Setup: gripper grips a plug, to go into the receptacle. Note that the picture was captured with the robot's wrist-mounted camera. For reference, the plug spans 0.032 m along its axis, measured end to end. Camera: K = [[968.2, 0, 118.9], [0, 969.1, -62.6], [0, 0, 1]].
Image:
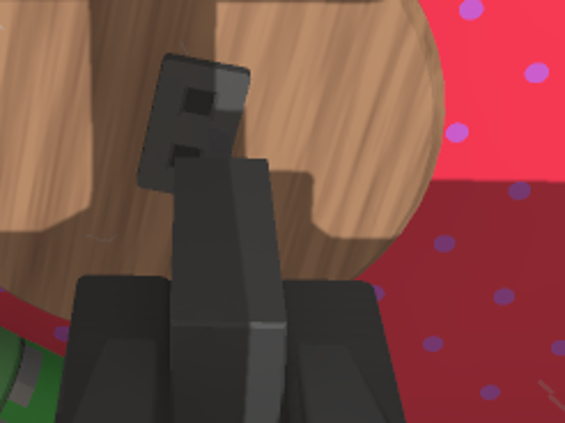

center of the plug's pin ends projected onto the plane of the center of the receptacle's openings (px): (216, 125)
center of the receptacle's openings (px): (192, 132)
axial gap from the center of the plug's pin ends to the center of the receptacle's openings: 8 mm
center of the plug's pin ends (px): (218, 168)
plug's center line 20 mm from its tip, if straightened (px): (223, 299)
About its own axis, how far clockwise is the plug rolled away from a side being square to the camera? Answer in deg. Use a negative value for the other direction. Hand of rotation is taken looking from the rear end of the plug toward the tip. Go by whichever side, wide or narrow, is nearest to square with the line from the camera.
2
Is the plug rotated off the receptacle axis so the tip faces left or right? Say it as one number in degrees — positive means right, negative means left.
0
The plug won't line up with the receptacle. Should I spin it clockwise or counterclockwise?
Spin it 12° clockwise.
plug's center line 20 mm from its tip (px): (223, 299)
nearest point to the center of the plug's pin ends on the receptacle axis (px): (191, 175)
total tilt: 0 degrees
